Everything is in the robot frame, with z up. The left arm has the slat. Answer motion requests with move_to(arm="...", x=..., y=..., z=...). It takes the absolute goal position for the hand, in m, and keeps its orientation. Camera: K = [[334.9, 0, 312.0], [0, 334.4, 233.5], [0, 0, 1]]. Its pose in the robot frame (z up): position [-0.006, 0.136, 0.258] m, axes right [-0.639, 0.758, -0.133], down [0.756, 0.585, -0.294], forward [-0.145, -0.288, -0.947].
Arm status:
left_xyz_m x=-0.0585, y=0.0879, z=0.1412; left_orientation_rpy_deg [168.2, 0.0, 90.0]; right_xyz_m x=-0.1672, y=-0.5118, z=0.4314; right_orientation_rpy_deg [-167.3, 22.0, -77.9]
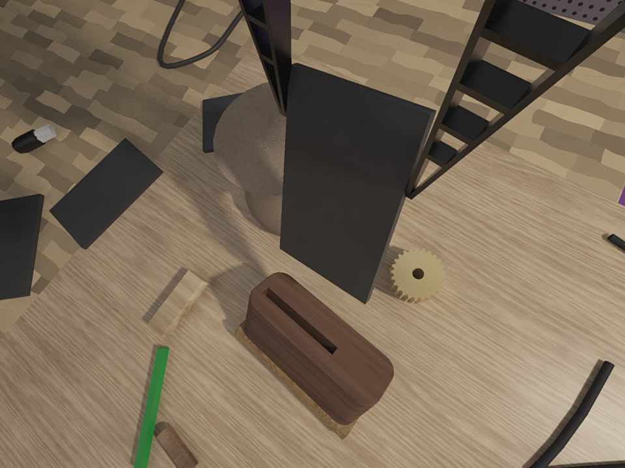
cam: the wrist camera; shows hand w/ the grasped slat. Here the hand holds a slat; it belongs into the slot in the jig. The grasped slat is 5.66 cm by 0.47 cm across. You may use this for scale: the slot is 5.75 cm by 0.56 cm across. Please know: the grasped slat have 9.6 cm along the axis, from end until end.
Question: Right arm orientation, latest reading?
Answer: [-167.3, 22.0, -77.9]

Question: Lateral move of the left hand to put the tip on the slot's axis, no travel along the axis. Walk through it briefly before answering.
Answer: Now at x=-0.0585, y=0.0879, z=0.1412
Move by x=0.0053, y=0.0000, z=0.0033
x: -0.0585 + 0.0053 = -0.0532
y: 0.0879 + 0.0000 = 0.0879
z: 0.1412 + 0.0033 = 0.1445
Final answer: move_to(arm="left", x=-0.0532, y=0.0879, z=0.1445)

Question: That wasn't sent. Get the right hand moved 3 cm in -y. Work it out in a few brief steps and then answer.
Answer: Now at x=-0.1672, y=-0.5118, z=0.4314
Move by x=0.0000, y=-0.0300, z=0.0000
x: -0.1672 + 0.0000 = -0.1672
y: -0.5118 - 0.0300 = -0.5418
z: 0.4314 + 0.0000 = 0.4314
Final answer: move_to(arm="right", x=-0.1672, y=-0.5418, z=0.4314)
